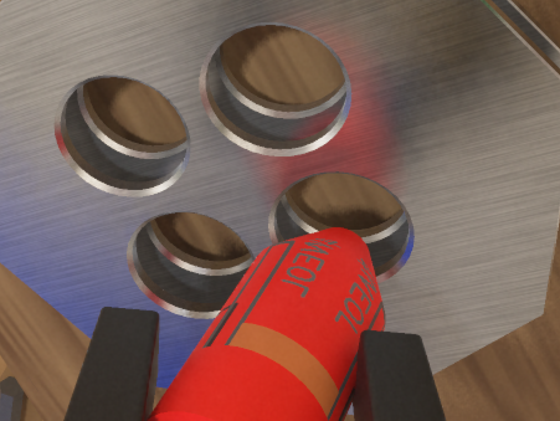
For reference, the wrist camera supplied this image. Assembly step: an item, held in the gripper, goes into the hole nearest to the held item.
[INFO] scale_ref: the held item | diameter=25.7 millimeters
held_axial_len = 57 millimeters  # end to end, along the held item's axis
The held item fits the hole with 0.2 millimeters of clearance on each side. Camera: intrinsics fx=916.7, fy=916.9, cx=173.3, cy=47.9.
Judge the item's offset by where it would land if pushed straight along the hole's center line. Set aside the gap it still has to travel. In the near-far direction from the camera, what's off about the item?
It's too far from the camera.

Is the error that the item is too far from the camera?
Yes

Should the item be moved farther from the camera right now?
No

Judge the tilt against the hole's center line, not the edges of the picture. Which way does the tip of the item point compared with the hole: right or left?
Right

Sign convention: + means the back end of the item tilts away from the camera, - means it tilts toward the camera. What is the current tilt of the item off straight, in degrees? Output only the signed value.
+2

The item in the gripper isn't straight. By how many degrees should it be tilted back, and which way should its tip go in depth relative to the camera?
2°, tip away from the camera

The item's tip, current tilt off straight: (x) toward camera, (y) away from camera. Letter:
x

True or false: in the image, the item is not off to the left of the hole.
True

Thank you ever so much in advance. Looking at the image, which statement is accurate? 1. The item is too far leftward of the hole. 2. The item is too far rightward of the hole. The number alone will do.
2

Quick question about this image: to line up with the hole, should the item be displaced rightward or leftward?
It should be displaced leftward.
